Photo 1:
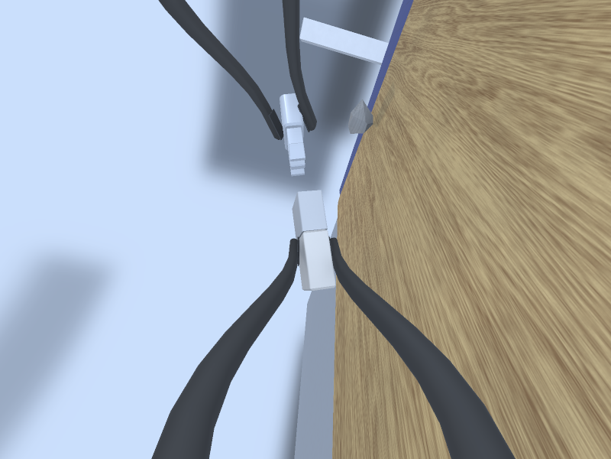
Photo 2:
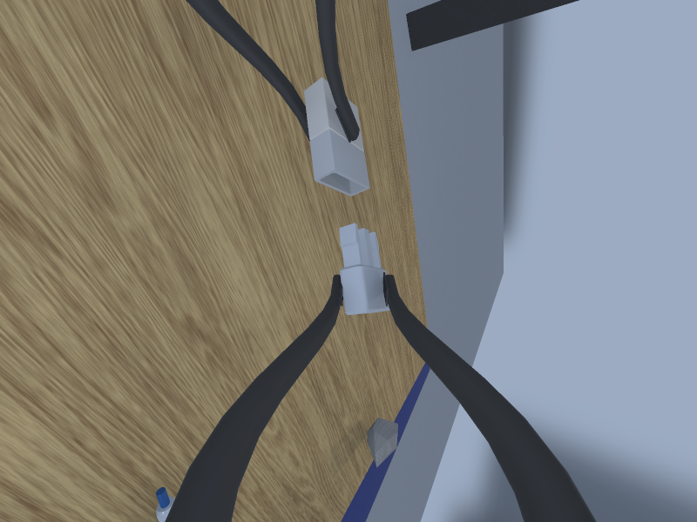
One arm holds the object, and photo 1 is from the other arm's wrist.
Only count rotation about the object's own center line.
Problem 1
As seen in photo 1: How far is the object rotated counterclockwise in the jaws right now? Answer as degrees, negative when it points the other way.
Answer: -29

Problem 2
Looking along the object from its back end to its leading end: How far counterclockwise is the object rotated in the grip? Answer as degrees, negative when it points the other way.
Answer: +29

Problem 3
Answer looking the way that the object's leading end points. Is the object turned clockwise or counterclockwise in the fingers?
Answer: Counterclockwise
